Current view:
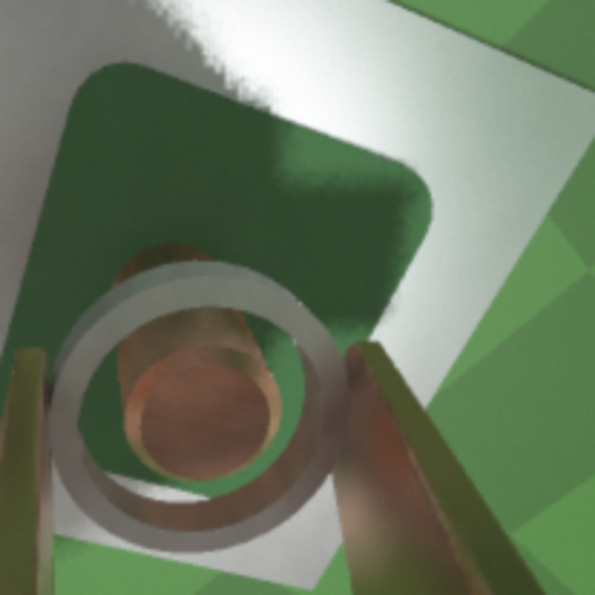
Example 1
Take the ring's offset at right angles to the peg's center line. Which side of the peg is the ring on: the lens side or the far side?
the lens side
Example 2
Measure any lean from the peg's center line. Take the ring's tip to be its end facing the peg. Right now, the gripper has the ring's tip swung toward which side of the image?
Left
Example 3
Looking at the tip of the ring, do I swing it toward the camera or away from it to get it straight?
Toward
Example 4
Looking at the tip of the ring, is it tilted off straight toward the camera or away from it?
Away
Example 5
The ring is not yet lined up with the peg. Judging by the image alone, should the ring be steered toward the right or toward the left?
Toward the right
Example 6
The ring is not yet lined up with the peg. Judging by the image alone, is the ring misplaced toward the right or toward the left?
Toward the left
